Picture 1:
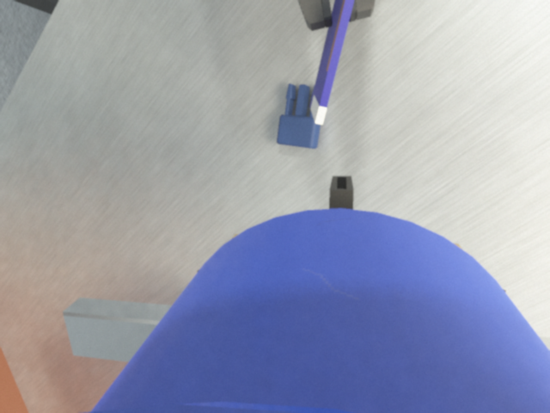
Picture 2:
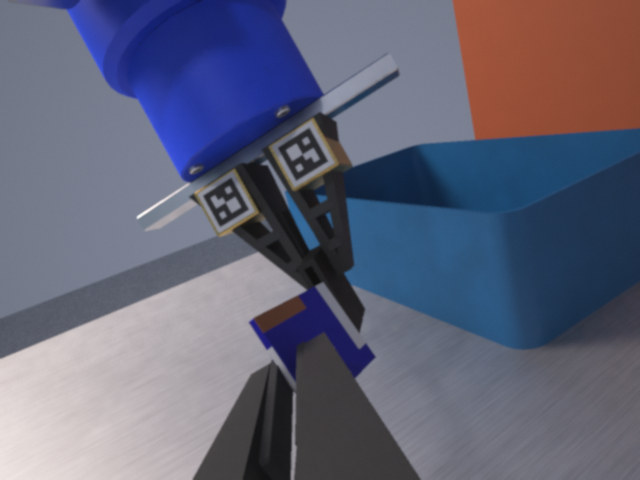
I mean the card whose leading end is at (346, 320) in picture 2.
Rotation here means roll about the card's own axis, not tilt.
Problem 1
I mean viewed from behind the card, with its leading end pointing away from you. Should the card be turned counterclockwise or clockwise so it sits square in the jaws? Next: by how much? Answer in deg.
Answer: 6° clockwise
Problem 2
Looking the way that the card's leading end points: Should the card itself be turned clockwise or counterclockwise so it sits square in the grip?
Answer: clockwise
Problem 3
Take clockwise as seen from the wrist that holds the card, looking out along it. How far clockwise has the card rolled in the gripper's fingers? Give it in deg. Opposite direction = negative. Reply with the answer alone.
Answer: -6
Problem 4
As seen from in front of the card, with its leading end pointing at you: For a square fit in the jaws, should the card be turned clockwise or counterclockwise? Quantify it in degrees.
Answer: 6° counterclockwise
